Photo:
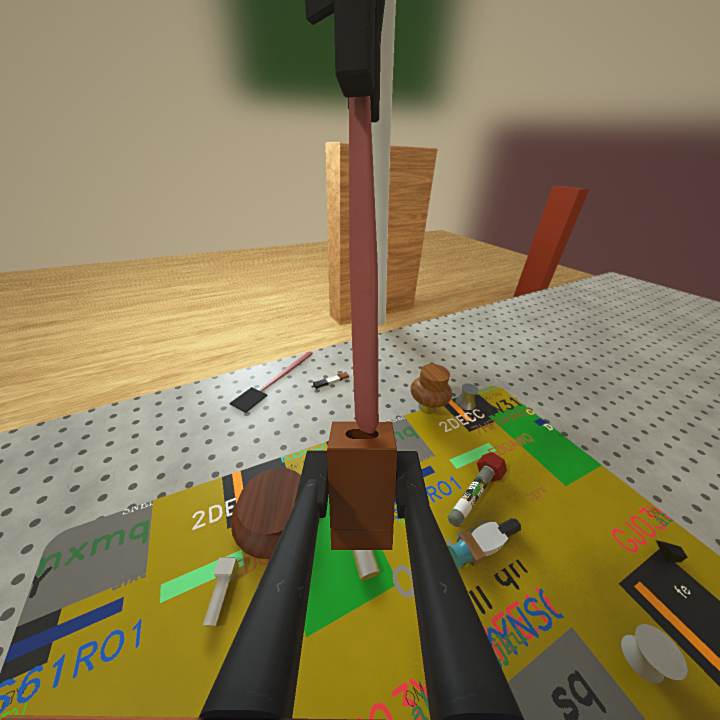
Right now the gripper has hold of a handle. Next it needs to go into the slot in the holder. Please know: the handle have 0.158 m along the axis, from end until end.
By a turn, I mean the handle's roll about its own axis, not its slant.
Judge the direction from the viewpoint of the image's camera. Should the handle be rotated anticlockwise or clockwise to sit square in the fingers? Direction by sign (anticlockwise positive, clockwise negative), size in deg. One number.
26
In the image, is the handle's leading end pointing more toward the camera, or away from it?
Away
